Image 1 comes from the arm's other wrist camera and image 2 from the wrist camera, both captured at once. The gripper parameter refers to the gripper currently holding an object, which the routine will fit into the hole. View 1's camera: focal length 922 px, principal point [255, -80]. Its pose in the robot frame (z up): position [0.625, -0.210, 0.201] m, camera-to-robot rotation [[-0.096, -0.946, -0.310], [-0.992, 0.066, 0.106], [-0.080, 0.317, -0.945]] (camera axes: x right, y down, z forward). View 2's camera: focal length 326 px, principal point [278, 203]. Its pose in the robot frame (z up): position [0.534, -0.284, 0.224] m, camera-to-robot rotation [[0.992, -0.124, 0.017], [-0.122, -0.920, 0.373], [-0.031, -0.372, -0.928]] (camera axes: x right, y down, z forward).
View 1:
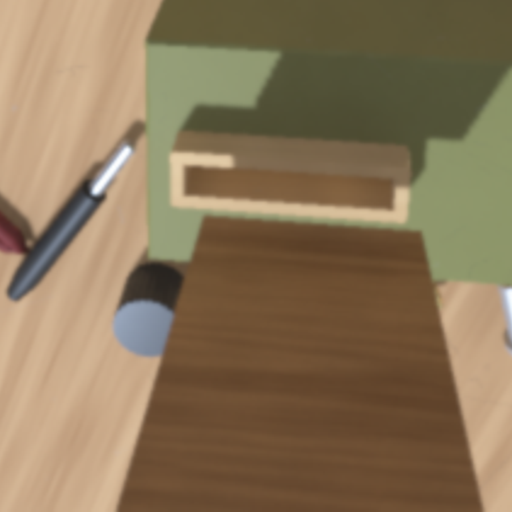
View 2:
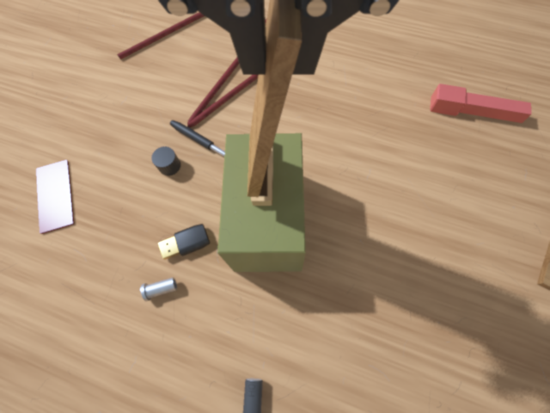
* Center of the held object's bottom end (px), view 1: [310, 238]
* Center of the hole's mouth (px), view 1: [288, 187]
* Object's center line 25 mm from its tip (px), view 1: [307, 322]
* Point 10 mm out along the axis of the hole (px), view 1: [285, 223]
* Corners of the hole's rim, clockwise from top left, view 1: [183, 164], [396, 178], [393, 211], [183, 196]
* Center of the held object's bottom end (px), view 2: [253, 165]
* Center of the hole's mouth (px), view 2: [262, 166]
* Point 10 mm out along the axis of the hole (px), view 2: [260, 157]
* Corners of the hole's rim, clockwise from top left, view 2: [257, 138], [268, 137], [267, 196], [255, 196]
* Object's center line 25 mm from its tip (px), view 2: [258, 139]
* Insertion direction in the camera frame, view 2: [0.03, 0.37, 0.93]
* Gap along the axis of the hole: 9 mm
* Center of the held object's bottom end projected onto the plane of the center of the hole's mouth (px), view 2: [255, 173]
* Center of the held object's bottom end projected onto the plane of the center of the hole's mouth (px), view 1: [312, 206]

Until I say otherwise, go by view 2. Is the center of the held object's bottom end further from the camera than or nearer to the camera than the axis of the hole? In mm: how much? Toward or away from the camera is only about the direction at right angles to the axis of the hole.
4 mm nearer

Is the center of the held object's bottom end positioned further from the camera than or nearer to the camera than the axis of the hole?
Nearer

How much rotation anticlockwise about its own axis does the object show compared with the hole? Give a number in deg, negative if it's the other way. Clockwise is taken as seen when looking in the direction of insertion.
0

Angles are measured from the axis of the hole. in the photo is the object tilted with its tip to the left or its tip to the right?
left

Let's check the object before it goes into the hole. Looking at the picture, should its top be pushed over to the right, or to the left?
Left

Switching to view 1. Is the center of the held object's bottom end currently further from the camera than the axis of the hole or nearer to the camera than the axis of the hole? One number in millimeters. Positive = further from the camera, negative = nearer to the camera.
+4

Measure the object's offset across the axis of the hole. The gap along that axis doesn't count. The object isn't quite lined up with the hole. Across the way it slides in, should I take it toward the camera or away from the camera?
toward
